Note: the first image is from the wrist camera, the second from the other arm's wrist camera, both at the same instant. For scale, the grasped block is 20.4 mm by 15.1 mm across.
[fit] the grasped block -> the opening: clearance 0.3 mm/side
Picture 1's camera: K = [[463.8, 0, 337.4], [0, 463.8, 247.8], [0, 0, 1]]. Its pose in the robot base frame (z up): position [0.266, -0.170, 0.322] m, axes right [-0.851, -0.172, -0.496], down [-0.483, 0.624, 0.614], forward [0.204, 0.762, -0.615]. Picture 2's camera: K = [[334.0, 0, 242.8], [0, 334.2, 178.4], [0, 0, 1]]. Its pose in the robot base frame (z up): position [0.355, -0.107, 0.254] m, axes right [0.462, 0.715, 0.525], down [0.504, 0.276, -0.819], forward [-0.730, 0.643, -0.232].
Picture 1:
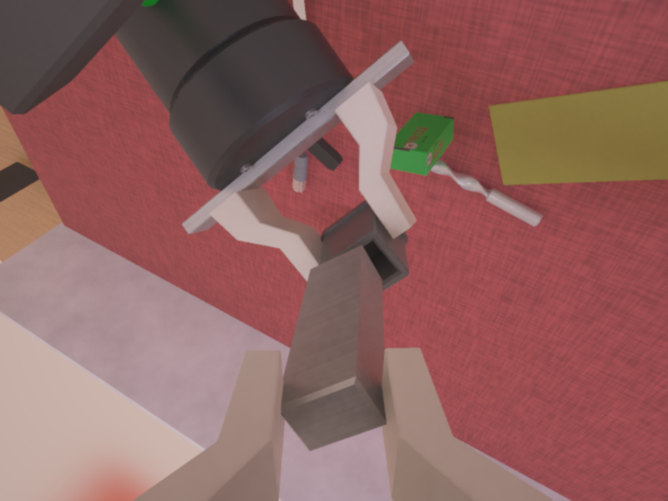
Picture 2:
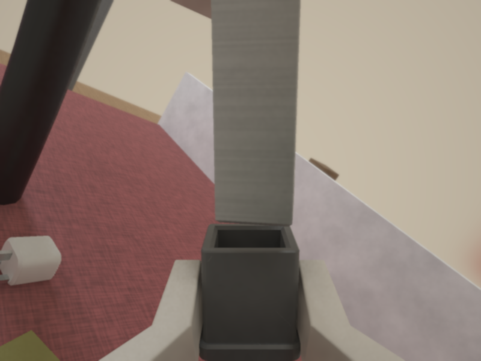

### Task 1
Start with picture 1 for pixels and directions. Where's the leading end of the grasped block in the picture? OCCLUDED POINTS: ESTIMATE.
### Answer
[346, 273]
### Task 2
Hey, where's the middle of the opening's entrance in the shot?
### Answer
[362, 272]
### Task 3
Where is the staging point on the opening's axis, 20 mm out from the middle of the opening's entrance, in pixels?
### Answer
[361, 301]
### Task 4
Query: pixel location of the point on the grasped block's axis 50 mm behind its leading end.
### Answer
[336, 366]
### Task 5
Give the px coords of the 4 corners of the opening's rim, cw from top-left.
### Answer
[327, 272], [372, 241], [398, 272], [353, 301]
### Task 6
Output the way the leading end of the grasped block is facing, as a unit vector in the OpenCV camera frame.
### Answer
[0.07, -0.43, 0.90]
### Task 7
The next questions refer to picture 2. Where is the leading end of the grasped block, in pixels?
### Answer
[256, 216]
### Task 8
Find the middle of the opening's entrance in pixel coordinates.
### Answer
[249, 235]
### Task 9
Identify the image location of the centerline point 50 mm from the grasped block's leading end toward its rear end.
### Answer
[258, 28]
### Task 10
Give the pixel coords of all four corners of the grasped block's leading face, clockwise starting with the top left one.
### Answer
[229, 208], [290, 211], [288, 226], [219, 222]
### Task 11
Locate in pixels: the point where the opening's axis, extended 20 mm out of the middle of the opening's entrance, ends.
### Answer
[249, 172]
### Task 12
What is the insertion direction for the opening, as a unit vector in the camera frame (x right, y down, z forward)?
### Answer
[0.00, 0.98, 0.21]
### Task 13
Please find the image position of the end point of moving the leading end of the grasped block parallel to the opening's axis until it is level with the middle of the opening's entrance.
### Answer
[256, 244]
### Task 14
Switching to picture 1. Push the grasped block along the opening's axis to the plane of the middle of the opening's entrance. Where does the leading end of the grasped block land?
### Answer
[347, 262]
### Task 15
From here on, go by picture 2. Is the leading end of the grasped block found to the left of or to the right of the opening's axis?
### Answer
right
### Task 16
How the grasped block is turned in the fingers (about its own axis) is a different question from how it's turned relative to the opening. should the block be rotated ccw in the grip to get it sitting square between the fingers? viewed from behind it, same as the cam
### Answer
no
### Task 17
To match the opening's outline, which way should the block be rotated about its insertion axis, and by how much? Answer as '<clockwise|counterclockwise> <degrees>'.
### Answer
counterclockwise 10
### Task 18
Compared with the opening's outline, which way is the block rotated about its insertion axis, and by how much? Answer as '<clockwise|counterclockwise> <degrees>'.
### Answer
clockwise 10
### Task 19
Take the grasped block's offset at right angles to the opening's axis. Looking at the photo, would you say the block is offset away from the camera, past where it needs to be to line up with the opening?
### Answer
No
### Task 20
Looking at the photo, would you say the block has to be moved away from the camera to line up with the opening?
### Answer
Yes
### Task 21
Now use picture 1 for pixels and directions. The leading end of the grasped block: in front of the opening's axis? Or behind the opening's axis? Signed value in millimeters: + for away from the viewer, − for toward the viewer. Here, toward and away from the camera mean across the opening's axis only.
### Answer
-4
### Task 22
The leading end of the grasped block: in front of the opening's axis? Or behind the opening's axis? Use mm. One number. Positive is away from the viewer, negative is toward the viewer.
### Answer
-4
